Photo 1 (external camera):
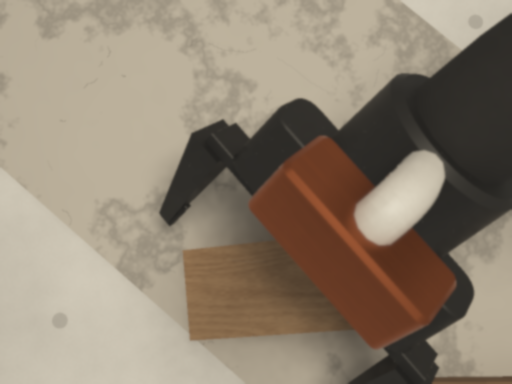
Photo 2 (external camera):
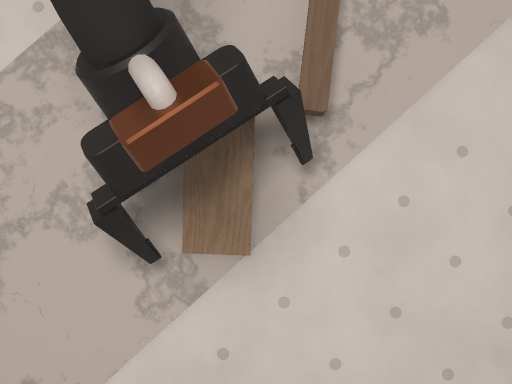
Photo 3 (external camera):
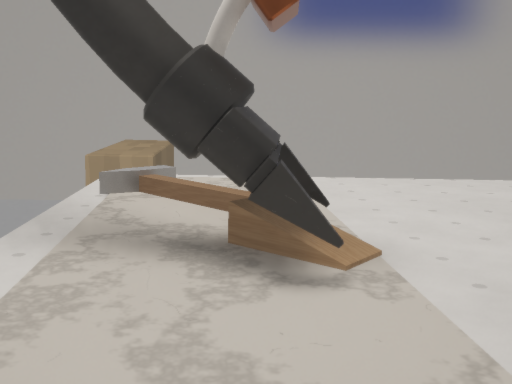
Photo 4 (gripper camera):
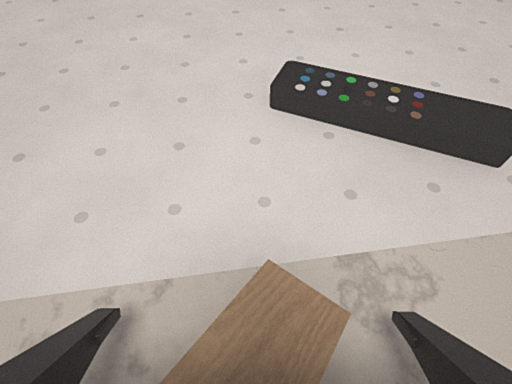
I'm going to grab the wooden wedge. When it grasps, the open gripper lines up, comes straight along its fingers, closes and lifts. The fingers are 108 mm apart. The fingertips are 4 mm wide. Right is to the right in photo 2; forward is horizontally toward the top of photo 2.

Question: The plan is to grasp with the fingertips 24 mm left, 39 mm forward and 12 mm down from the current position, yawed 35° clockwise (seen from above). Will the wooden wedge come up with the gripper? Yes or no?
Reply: Yes
